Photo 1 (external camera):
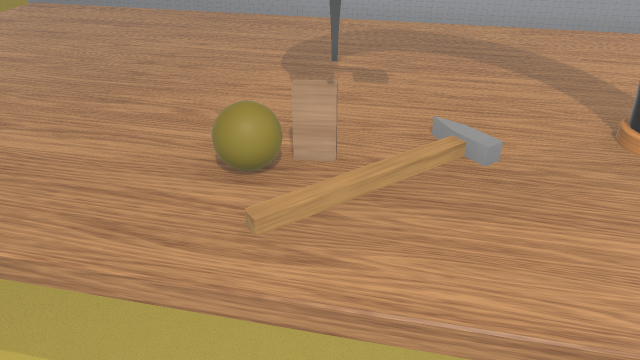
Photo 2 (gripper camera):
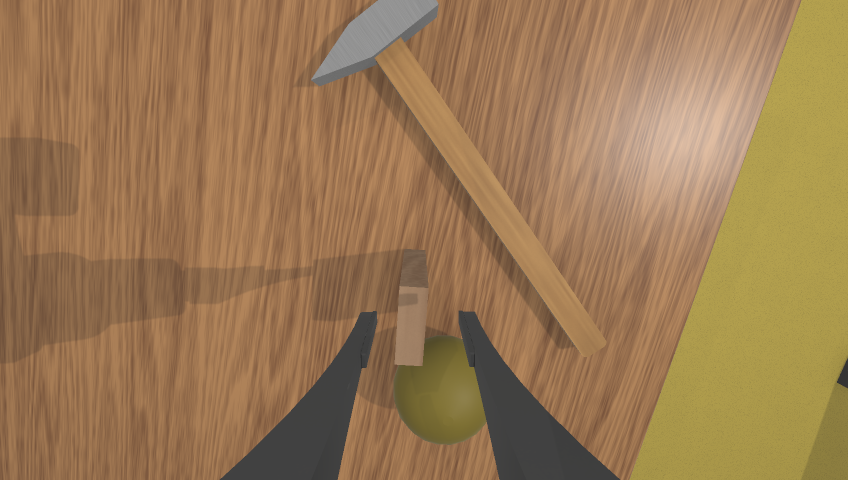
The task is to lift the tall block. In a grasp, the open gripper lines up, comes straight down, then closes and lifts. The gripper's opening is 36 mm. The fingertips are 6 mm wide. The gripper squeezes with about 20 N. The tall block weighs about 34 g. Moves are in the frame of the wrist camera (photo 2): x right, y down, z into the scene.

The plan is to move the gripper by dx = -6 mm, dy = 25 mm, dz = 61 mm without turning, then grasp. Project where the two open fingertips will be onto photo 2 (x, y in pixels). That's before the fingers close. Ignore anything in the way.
[379, 339] and [439, 338]

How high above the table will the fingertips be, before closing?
59 mm

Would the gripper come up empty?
No.

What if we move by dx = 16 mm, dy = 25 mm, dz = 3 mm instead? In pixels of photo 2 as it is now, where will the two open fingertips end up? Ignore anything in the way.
[414, 370] and [493, 370]

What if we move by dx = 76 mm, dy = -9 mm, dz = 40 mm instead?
[524, 285] and [590, 284]

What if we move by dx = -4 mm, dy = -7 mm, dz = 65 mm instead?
[383, 284] and [442, 284]

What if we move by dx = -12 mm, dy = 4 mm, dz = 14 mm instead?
[356, 319] and [431, 319]

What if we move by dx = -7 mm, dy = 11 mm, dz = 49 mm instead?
[375, 319] and [438, 319]

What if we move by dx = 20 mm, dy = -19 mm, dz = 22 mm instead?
[422, 270] and [494, 269]

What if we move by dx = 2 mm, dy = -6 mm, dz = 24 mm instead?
[386, 295] and [457, 294]

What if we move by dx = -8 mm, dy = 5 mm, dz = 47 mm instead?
[372, 308] and [436, 308]
